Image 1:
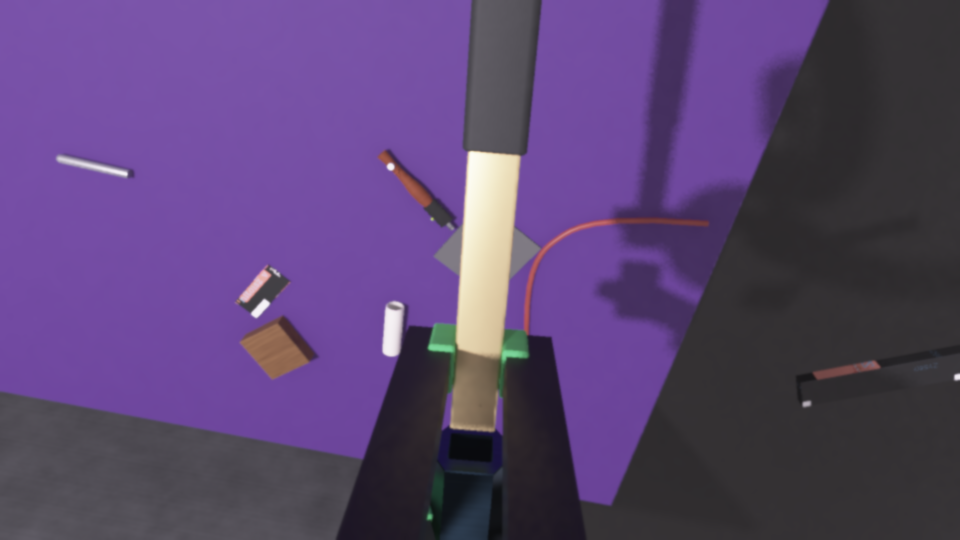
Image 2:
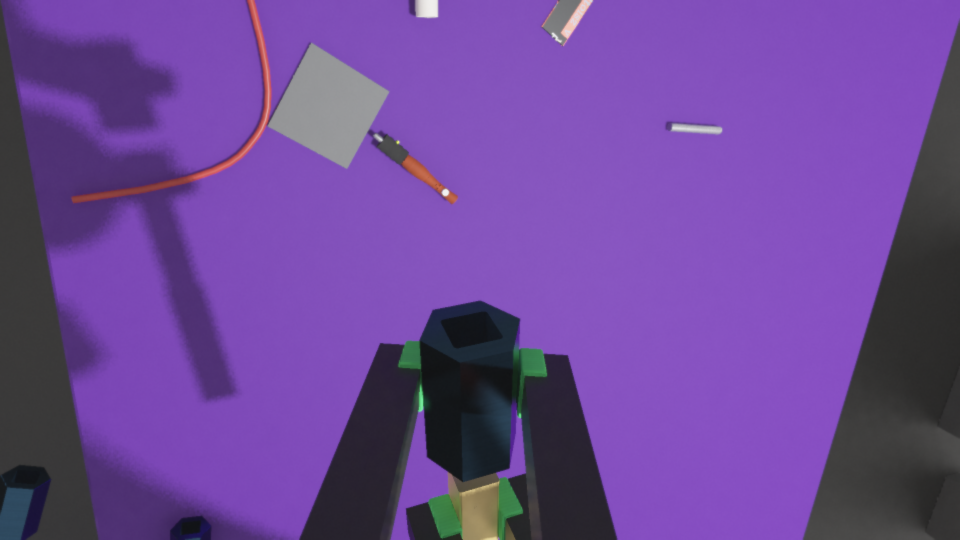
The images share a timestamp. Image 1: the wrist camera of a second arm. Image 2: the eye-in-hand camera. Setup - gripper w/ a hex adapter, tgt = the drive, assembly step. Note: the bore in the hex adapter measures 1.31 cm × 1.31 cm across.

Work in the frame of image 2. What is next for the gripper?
It's lined up and straight, so slide it straight on.
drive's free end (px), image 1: [473, 417]
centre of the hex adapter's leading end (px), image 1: [470, 447]
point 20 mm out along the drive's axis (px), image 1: [468, 473]
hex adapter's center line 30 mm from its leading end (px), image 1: [464, 528]
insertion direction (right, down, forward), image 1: [0.07, -0.94, -0.34]
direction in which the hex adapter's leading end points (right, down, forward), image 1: [0.07, -0.94, -0.33]
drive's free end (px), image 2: [472, 471]
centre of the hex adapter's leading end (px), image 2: [472, 445]
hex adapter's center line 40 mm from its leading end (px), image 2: [471, 334]
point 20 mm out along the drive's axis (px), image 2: [472, 421]
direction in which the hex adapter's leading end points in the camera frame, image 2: [0.00, 0.86, 0.50]
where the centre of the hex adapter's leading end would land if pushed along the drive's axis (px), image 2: [472, 470]
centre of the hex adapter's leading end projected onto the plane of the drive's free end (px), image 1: [473, 416]
